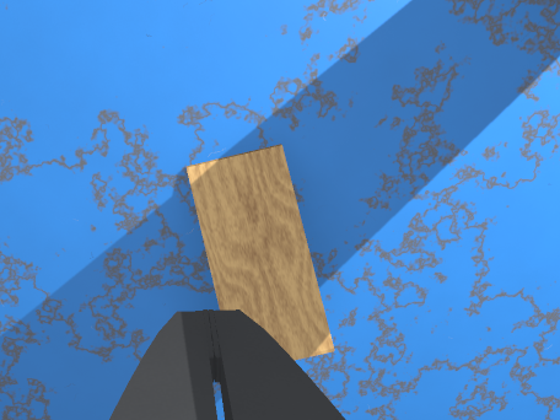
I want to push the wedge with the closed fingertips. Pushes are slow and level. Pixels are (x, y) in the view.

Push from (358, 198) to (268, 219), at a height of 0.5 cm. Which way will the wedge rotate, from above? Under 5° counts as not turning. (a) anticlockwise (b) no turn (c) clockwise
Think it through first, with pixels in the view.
In the view, it goes mostly left.
The center of mass is at (261, 275). Projected to the push's height, it's at (258, 267).
The push's line passes above the center of mass.
Pushing left, above the center of mass, turns it counterclockwise.
Answer: a
